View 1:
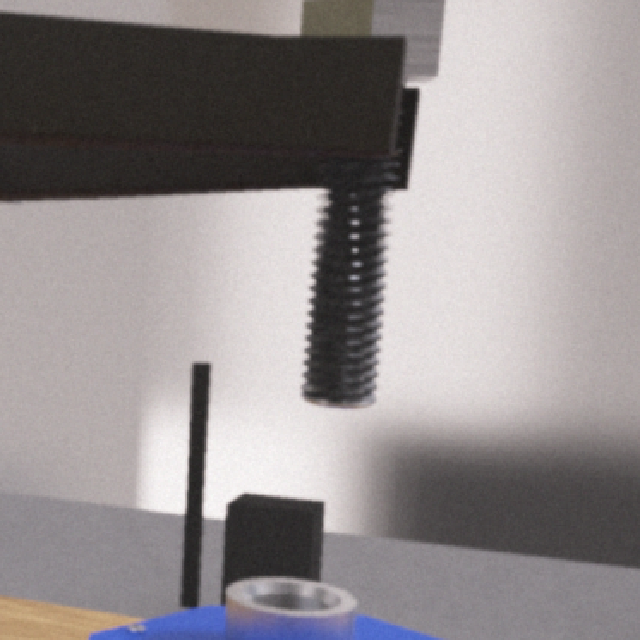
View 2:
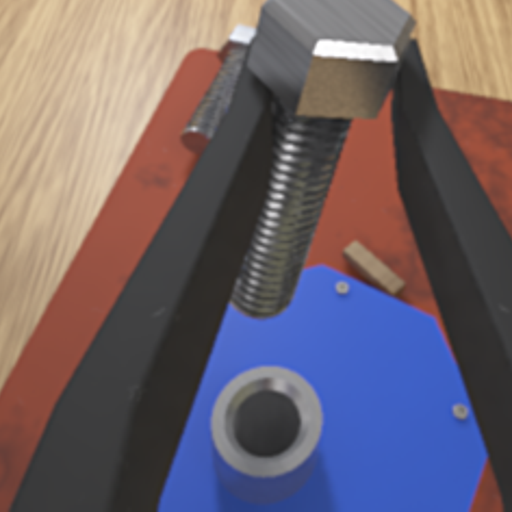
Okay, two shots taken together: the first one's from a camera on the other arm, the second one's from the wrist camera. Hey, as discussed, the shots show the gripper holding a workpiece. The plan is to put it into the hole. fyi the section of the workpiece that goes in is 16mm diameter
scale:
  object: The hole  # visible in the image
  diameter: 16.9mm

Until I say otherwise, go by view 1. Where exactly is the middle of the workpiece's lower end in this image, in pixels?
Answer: (337, 399)
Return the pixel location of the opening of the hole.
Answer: (290, 595)
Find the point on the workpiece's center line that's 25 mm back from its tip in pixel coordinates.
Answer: (348, 278)
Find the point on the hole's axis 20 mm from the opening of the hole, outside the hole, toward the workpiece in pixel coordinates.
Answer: (296, 502)
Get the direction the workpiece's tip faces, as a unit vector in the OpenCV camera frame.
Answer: [-0.02, 0.96, 0.27]
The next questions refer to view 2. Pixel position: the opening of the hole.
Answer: (267, 418)
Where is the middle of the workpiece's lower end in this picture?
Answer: (259, 290)
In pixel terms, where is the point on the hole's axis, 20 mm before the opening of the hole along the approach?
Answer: (270, 373)
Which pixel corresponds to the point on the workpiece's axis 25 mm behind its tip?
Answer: (282, 213)
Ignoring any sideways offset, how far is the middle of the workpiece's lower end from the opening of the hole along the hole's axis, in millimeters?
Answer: 42 mm
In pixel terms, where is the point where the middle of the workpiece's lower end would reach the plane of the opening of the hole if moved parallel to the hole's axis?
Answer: (254, 392)
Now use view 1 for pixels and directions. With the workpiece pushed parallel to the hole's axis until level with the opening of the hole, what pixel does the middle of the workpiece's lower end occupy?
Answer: (324, 596)
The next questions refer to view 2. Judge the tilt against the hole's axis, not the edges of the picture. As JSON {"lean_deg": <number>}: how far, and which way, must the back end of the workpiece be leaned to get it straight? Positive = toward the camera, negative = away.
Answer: {"lean_deg": 2.4}
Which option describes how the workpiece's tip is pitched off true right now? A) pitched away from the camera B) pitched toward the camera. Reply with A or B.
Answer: B
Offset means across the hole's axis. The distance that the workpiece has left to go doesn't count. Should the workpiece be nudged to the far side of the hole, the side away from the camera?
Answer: No
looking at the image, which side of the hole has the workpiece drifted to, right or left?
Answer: left
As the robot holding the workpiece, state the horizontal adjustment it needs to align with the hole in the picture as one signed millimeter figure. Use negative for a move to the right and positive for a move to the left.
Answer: -3 mm
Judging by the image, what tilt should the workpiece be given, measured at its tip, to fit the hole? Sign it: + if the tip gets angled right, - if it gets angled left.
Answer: 9.4°
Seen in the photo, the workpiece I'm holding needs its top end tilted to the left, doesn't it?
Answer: Yes
